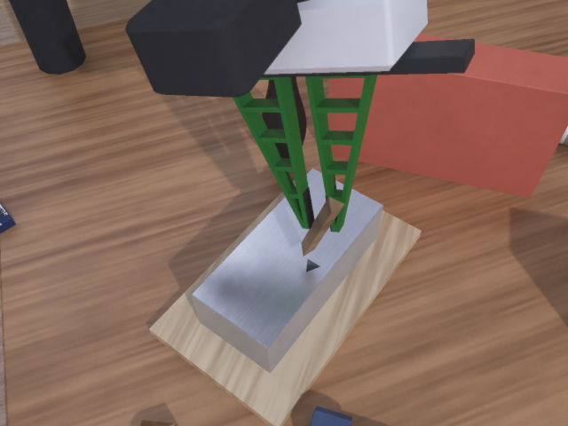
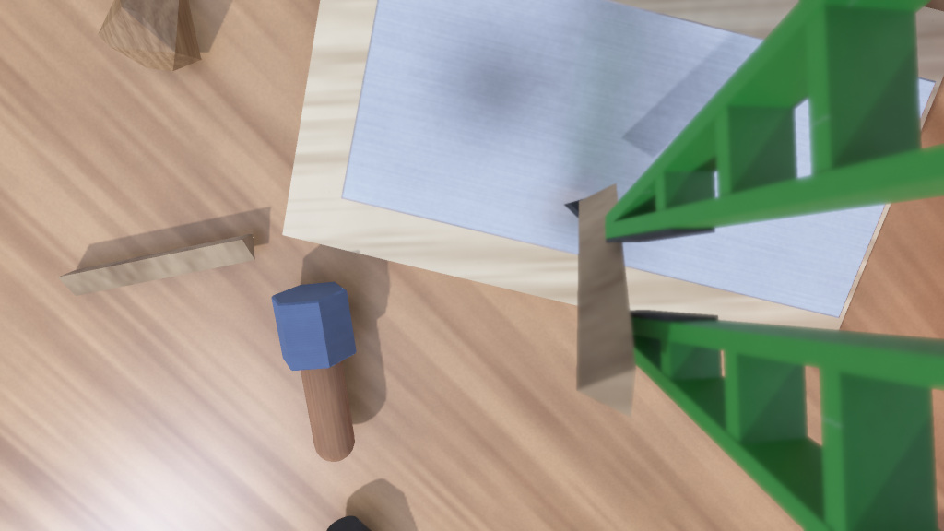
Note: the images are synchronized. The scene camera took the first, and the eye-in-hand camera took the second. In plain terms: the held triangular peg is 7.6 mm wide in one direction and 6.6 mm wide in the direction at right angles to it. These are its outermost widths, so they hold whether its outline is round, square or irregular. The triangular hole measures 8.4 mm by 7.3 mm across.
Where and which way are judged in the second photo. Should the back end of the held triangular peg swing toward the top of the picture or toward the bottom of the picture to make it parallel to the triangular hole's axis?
Up
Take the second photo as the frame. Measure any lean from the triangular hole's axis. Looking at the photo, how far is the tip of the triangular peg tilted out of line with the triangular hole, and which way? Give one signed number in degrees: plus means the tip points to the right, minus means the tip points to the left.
6°
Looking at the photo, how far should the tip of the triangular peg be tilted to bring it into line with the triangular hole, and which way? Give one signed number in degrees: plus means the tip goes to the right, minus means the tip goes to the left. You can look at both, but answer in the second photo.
-6°
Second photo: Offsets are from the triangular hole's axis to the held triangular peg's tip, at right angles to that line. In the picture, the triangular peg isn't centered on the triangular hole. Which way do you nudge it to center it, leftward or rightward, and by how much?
Leftward, 1.4 mm
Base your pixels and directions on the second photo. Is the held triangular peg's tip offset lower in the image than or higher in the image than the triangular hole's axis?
Higher
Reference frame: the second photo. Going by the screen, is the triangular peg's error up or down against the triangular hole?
The error is up on the screen.
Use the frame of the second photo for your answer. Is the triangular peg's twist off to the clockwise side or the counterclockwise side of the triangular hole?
counterclockwise
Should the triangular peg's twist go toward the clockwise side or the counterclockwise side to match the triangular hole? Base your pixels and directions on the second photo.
clockwise
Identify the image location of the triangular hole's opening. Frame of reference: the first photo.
(311, 265)
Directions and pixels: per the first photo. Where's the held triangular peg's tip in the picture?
(306, 249)
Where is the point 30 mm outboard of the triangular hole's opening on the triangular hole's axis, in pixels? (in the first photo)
(312, 231)
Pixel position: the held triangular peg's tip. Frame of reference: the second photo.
(602, 201)
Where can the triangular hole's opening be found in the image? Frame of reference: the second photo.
(586, 210)
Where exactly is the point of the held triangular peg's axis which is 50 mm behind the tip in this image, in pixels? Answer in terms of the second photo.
(613, 381)
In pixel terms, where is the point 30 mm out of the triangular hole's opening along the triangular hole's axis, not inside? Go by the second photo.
(611, 242)
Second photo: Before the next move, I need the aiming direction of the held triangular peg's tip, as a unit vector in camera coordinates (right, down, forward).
[0.14, -0.52, 0.84]
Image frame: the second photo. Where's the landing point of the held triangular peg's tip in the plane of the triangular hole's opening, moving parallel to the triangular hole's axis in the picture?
(594, 192)
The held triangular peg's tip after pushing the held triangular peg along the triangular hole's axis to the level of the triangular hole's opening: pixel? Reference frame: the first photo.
(306, 261)
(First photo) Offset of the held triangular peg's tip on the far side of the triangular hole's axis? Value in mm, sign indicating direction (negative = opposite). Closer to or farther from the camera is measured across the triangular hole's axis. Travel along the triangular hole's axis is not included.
2.5
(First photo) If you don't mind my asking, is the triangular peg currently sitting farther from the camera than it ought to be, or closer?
farther
